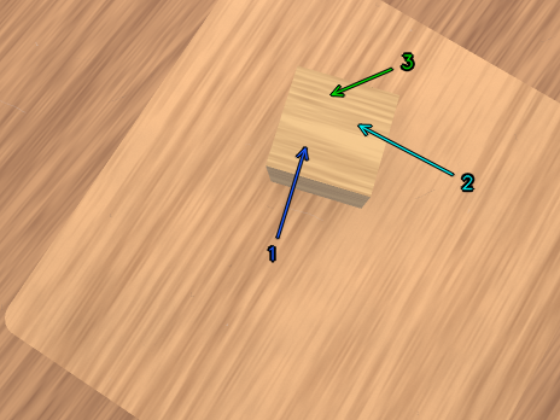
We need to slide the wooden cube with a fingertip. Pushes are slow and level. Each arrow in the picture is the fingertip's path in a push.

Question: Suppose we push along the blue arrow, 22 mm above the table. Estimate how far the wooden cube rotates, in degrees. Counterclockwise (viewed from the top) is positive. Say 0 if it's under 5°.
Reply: -32
